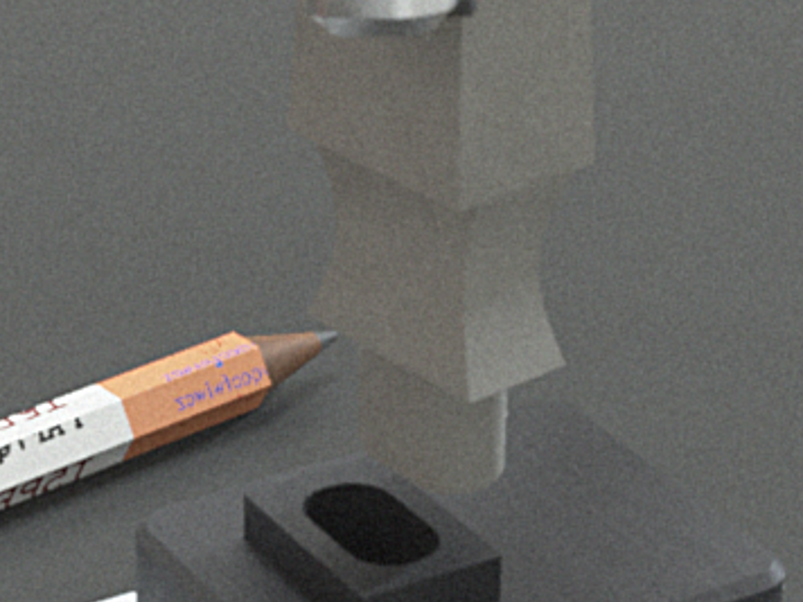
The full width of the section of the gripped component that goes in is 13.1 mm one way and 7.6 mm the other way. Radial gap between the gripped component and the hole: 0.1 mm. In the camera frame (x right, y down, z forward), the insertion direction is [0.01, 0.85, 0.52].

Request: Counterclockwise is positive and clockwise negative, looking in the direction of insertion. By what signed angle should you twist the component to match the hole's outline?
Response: -9°
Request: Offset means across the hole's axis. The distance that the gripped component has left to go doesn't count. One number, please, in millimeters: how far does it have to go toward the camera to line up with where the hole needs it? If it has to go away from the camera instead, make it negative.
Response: +3.2 mm
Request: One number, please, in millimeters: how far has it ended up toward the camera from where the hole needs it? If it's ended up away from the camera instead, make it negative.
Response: -3.2 mm
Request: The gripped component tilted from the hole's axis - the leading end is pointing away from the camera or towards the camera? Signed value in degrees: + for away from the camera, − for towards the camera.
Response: -1
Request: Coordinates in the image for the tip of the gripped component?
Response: (430, 457)
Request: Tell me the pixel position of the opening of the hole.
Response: (370, 523)
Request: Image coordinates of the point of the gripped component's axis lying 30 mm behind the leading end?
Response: (439, 104)
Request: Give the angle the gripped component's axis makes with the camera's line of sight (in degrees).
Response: 61°
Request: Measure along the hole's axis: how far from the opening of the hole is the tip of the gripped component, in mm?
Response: 4.3 mm
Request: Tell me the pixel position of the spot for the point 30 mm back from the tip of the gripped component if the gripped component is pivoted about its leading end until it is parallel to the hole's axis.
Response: (442, 105)
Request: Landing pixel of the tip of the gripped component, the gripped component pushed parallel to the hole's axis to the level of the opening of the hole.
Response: (428, 504)
